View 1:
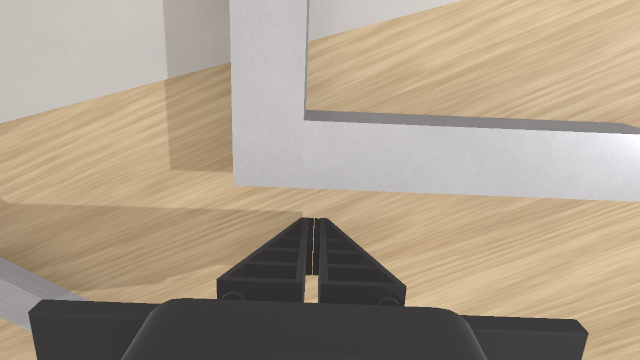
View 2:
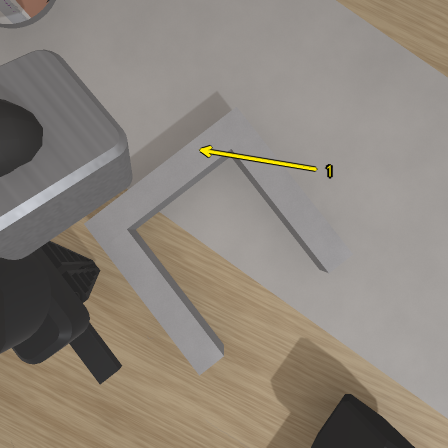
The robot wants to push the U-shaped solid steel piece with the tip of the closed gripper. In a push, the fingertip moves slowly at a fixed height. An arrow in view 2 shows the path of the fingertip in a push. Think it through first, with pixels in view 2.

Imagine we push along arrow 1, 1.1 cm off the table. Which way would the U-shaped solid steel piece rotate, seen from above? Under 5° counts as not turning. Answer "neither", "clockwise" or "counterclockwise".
Center of mass: [206, 223]
Path: [315, 169] to [201, 150]
Looking along the push, its line passes 5.2 cm right of the center of mass.
Pushing on the right turns it counterclockwise.
Answer: counterclockwise
